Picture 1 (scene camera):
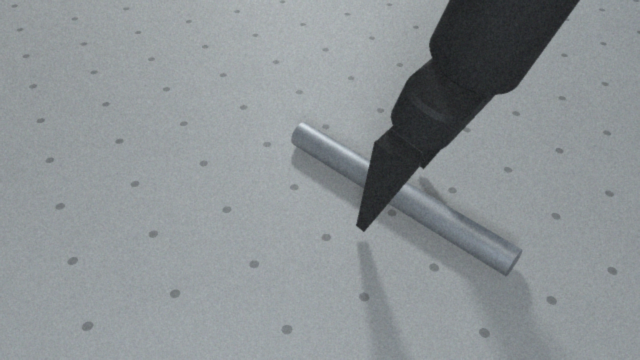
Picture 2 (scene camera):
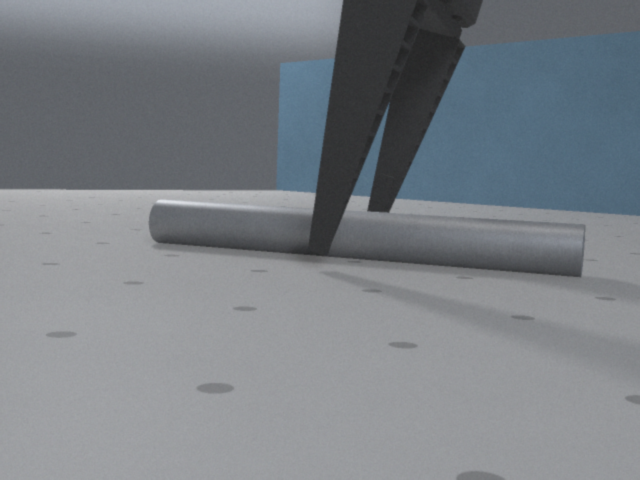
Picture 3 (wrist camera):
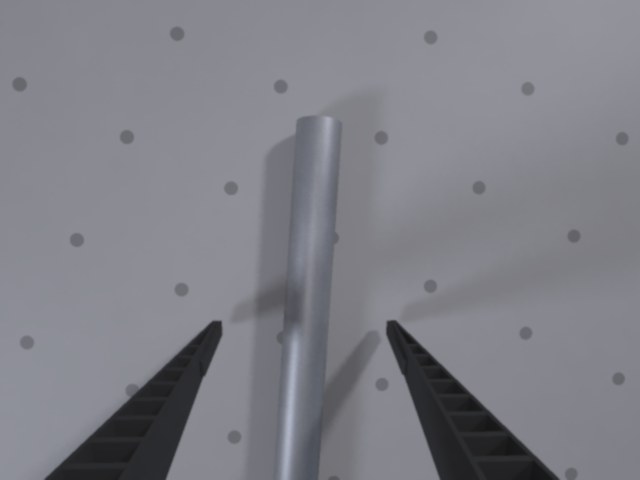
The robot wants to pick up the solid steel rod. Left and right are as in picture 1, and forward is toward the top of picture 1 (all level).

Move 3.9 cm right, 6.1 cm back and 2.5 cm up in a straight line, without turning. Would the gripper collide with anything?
No.
